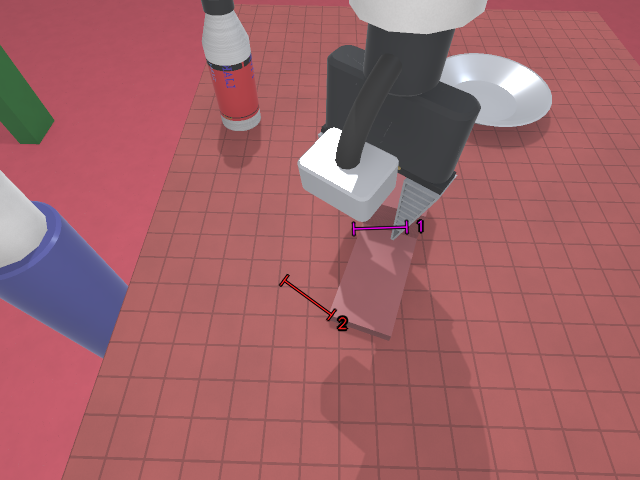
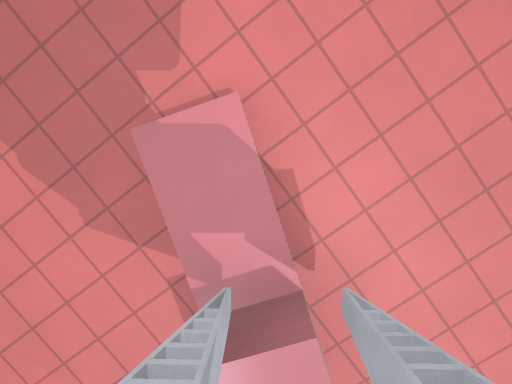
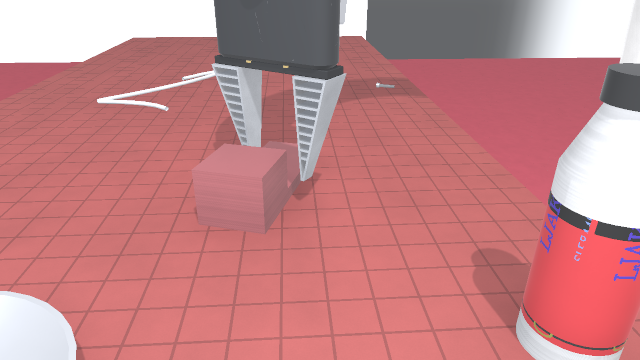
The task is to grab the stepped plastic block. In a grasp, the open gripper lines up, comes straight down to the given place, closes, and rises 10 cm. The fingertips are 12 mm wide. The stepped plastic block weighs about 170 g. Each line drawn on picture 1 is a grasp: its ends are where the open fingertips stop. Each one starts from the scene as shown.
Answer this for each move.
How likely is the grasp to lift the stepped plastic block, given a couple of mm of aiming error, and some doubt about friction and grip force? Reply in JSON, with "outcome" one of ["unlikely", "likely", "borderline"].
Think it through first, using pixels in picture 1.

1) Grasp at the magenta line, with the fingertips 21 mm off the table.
Open fingertips: [353, 228] and [406, 227]
Way in: a finger hits the stepped plastic block at [414, 205].
Answer: {"outcome": "unlikely"}

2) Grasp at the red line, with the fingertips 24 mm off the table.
Open fingertips: [284, 280] and [331, 314]
Way in: clear.
Between the pads: nothing. They close 13 mm short of it.
Answer: {"outcome": "unlikely"}
